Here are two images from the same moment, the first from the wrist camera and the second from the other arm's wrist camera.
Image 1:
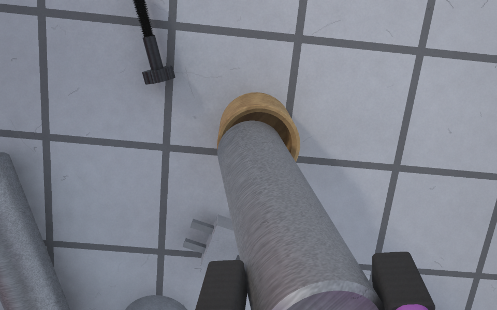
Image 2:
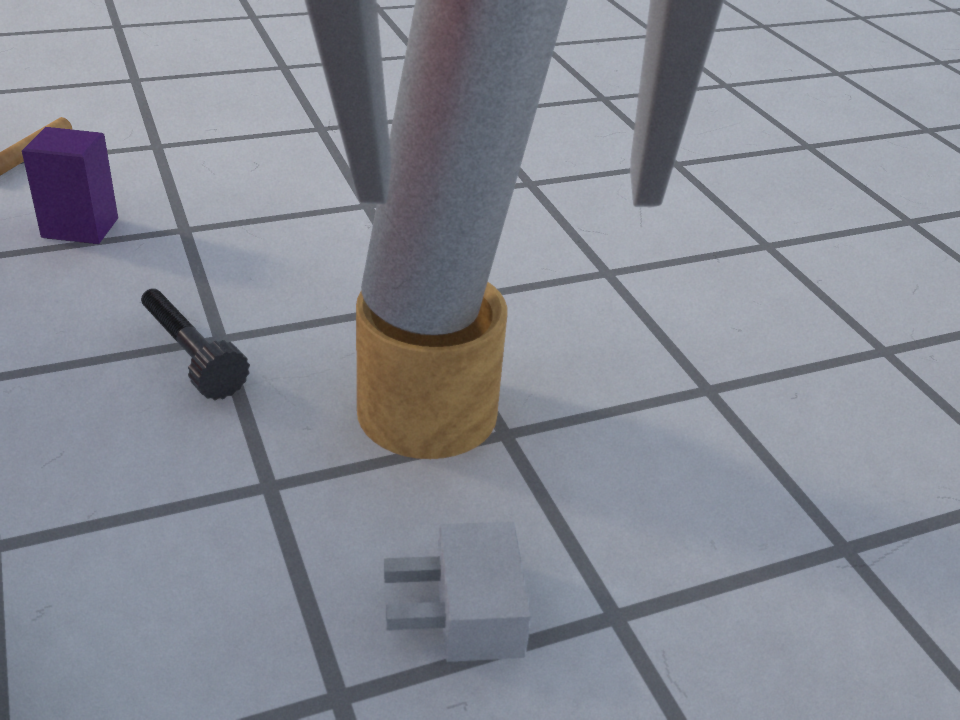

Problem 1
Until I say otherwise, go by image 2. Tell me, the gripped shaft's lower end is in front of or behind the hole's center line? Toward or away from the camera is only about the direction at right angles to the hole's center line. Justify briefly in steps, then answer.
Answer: Image 2: tip at (419, 300), hole at (432, 305)
Image 1: tip at (250, 150), hole at (258, 146)
Let g be the gap along the axis, d the offset away from image 2's camera, and s the offset to the right in image 2
s ≈ -2.9 mm
In image 2 it looks 1.0 mm out along the axis: 0.82 g + 0.57 d = 1.0
In image 1 it looks 1.3 mm out along the axis: 0.28 g - 0.77 d + 0.57 s = 1.3
Solving: g = 3.1 mm, d = -2.7 mm
=> in front
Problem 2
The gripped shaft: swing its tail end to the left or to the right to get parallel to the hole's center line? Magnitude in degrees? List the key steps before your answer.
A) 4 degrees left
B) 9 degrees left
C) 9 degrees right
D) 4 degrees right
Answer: Tip at (419, 300)
50 mm back along its center line: (465, 107)
If it were straight, that would be at (427, 98)
The difference has a component of 38.5 px to the right
At about 4.92 px/mm, that's 38.5 / 4.92 = 7.8 mm
Its tail end leans asin(7.8 / 50) = 9° that way, so its tip points to the left
=> B
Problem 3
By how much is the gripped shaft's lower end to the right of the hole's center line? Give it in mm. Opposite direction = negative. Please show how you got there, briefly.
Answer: Tip at (419, 300), hole at (432, 305)
Gap along the axis ≈ 3.1 mm
Pushed straight in, it lands at (419, 311)
Its miss has a component of 12.5 px to the left
Scale that way ≈ 4.24 px/mm
Offset = 12.5 / 4.24 = 2.9 mm
=> -2.9
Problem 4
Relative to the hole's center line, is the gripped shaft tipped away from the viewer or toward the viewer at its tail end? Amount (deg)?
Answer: toward, 2 degrees
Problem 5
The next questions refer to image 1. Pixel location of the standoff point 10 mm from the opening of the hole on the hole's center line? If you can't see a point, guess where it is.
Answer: (259, 152)
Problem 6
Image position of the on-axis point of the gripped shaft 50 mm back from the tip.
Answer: (273, 209)
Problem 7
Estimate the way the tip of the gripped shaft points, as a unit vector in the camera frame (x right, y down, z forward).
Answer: [-0.15, -0.39, 0.91]
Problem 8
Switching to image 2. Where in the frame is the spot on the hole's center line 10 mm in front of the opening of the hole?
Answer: (433, 269)
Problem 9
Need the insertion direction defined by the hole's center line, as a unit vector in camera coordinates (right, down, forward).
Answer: [-0.07, 0.79, 0.61]
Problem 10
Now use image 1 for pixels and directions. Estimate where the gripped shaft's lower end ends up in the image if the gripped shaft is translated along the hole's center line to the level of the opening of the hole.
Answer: (249, 148)
